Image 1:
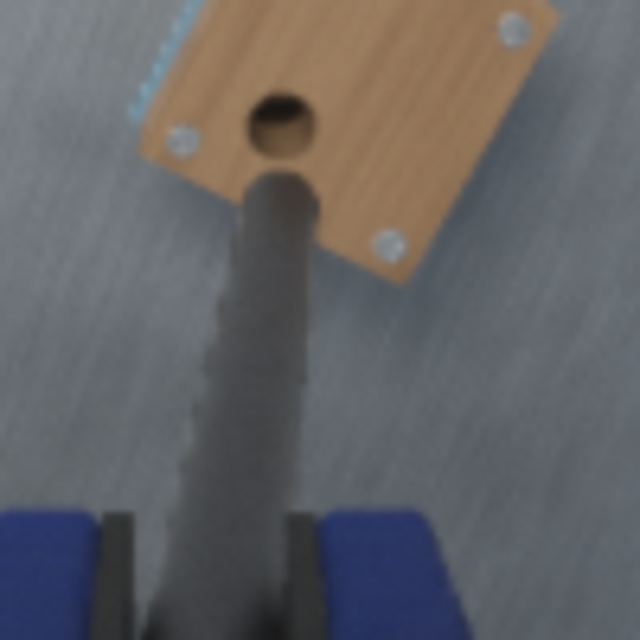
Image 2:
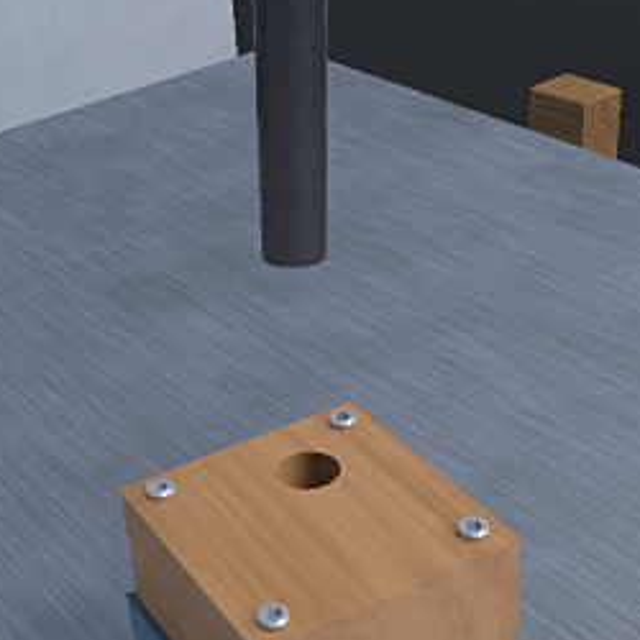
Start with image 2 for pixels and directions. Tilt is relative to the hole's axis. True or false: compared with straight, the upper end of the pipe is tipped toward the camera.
False
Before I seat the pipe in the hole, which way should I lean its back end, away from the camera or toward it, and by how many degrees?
Toward the camera, by 4 degrees.
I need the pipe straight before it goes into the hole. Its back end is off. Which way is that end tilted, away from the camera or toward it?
Away from the camera.
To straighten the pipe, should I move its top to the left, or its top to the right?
Top to the left
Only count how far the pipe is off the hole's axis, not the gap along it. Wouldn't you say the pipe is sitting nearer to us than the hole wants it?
No
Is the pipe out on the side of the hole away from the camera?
Yes
